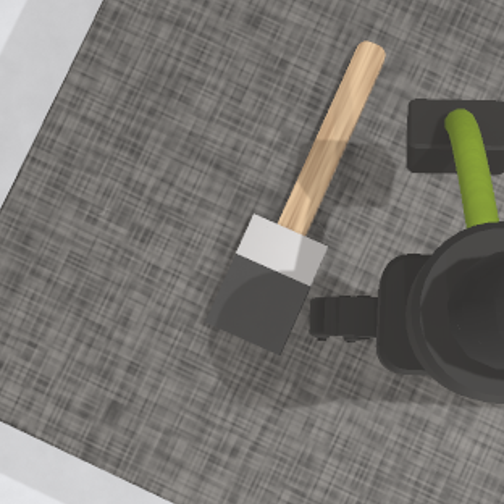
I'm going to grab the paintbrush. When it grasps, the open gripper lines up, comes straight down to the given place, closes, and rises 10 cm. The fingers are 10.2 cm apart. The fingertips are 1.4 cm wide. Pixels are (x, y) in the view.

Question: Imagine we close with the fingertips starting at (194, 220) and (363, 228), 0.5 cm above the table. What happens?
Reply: It's held firmly, and lifts cleanly.
